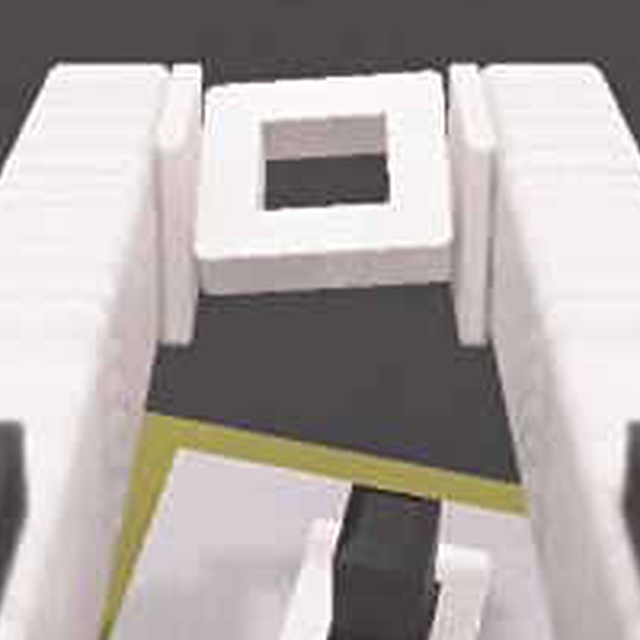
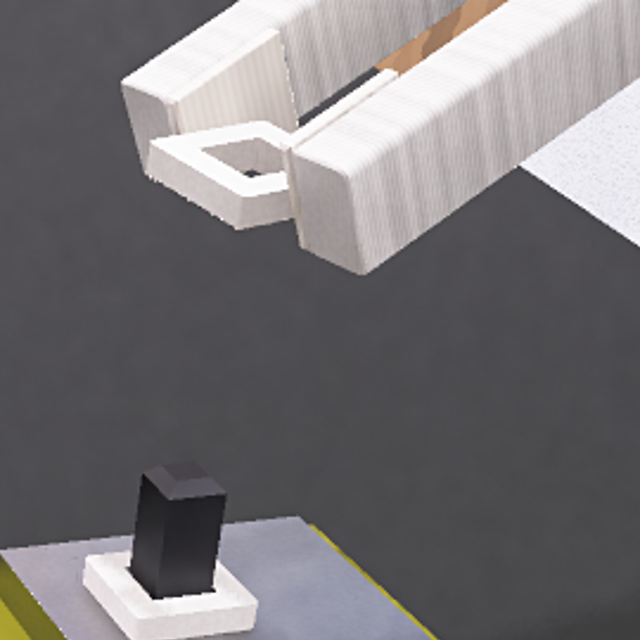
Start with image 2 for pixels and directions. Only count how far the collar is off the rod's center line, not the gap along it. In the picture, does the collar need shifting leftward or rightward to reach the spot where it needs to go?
It needs shifting leftward.

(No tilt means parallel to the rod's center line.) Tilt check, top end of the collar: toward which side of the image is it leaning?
Right

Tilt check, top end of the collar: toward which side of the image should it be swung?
Left

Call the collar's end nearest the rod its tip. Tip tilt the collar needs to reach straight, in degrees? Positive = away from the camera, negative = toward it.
-4.6°

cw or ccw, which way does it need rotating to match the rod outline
cw

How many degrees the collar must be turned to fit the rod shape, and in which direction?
13.4° clockwise

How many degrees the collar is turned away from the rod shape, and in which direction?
13.4° counterclockwise

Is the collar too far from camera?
No

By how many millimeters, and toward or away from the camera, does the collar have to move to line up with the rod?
5.3 mm away from the camera.
